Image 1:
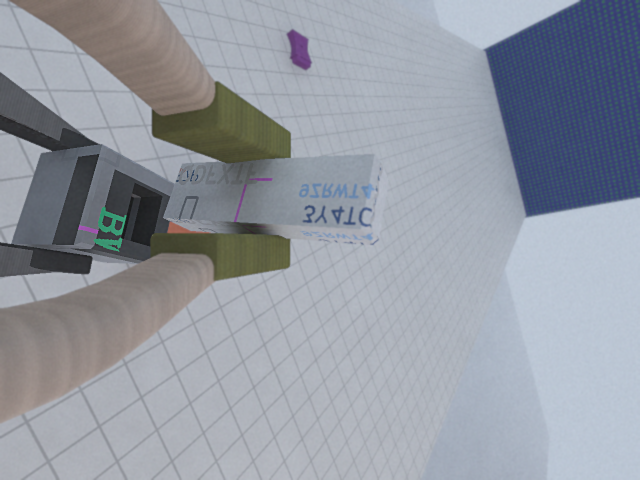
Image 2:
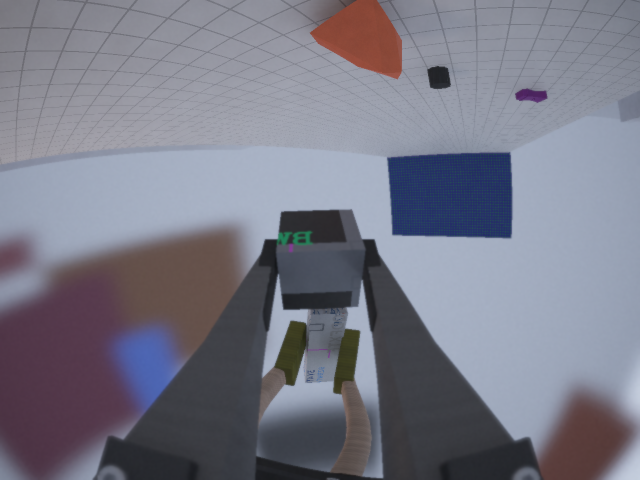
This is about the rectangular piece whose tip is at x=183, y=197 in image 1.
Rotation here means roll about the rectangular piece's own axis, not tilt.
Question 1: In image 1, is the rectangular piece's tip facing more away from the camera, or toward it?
Away

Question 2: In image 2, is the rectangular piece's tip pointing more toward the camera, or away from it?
Toward

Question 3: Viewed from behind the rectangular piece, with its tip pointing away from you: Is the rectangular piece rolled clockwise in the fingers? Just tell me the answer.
Yes

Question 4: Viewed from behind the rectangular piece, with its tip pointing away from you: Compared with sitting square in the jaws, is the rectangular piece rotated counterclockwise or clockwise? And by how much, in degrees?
Clockwise, 19°
